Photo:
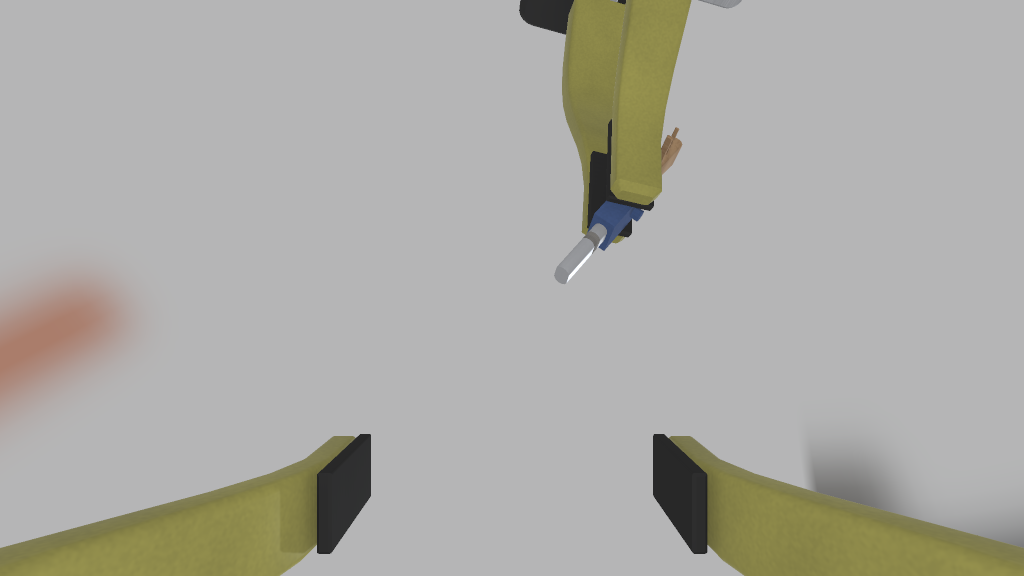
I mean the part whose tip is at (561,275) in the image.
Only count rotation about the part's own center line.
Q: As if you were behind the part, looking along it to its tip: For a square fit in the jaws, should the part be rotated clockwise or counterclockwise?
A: Counterclockwise

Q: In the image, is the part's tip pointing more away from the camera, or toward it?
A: Toward

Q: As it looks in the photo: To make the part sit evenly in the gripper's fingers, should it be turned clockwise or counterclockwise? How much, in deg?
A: 8° clockwise
